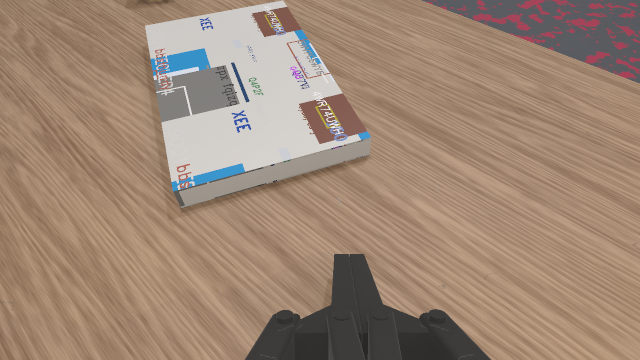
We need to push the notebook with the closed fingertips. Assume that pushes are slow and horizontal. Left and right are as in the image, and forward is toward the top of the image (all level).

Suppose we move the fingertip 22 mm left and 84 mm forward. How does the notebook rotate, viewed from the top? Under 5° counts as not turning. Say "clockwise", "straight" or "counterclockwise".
counterclockwise

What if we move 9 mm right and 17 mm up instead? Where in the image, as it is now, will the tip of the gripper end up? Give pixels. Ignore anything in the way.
(378, 243)
